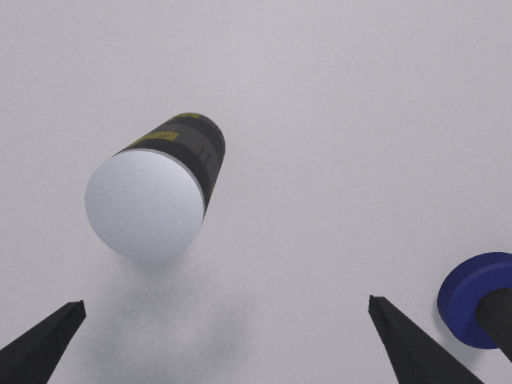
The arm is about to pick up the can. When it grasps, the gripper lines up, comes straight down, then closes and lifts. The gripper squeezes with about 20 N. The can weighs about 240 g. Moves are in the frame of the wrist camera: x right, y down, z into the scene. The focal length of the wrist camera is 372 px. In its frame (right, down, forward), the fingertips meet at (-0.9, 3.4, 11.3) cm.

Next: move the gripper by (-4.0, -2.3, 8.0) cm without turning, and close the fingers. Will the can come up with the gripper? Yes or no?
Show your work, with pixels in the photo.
Open fingertips: (79, 215) and (244, 212)
Their height above the table: 11.1 cm
Way in: clear.
The fingers overlap it by 2.3 cm from their tips.
Width at the pads: 4.8 cm
Once gripped, the pads press on it about 15° from head-on.
Weight: about 240 g
Center of mass: (174, 169), 1.2 cm horizontally from the middle of where it's gripped
The pads can hold that.
Answer: Yes
